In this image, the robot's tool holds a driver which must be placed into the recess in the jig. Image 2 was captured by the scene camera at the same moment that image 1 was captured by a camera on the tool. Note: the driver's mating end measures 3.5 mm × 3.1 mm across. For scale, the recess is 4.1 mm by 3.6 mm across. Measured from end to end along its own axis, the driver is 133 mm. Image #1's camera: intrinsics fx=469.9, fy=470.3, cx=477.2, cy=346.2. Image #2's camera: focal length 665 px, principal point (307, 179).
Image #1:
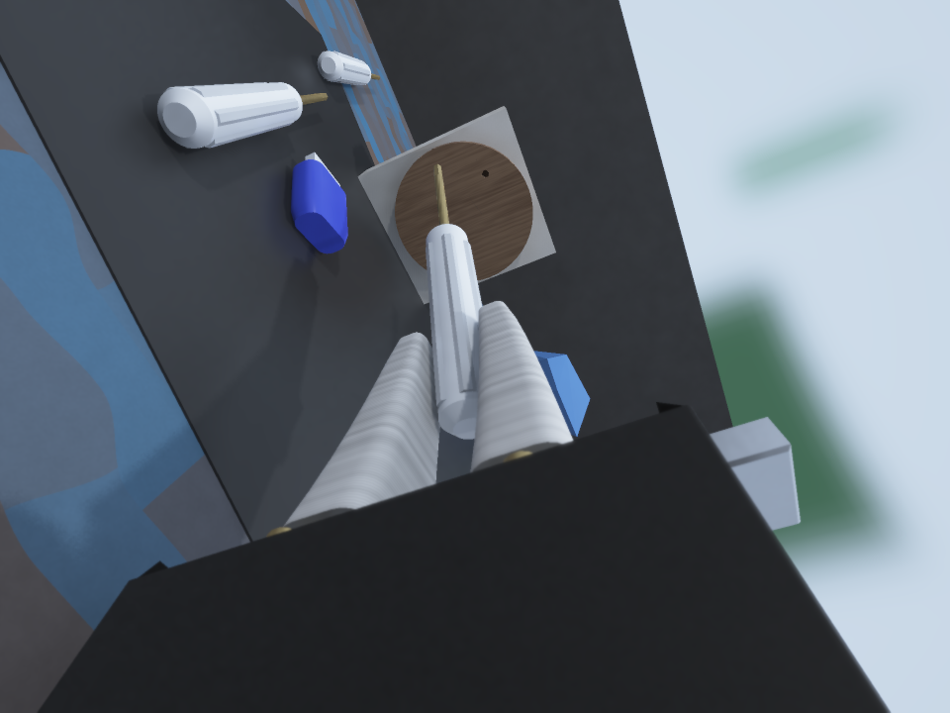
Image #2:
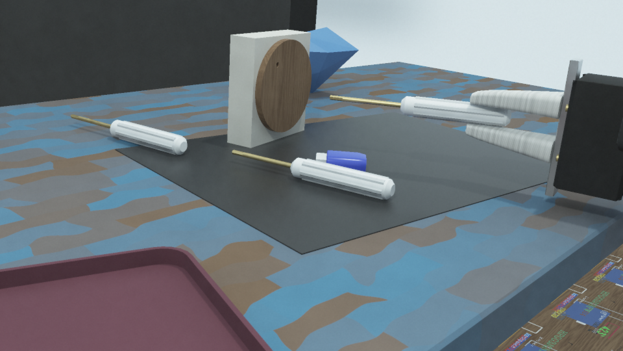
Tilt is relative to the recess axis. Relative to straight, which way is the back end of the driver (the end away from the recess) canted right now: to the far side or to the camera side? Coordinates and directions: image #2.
Far side

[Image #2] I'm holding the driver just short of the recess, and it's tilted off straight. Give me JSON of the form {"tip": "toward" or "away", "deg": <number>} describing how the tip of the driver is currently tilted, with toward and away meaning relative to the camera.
{"tip": "toward", "deg": 17}

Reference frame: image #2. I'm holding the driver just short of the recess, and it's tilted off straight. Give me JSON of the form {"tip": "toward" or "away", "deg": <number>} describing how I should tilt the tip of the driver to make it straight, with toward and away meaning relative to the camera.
{"tip": "away", "deg": 17}

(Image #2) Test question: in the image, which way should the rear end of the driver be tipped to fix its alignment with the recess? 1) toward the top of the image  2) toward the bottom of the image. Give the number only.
2

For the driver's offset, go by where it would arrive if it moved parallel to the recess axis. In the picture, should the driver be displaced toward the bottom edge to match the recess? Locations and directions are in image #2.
No

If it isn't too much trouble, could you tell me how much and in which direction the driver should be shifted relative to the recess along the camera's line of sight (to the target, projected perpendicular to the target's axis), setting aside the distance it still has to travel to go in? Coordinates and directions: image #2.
17 mm away from the camera

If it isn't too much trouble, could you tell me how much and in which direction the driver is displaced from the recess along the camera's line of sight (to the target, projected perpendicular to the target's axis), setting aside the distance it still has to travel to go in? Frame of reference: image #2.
17 mm toward the camera

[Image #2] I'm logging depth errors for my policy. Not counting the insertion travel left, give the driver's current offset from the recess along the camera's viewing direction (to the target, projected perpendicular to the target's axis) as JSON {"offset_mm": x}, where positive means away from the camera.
{"offset_mm": -17}
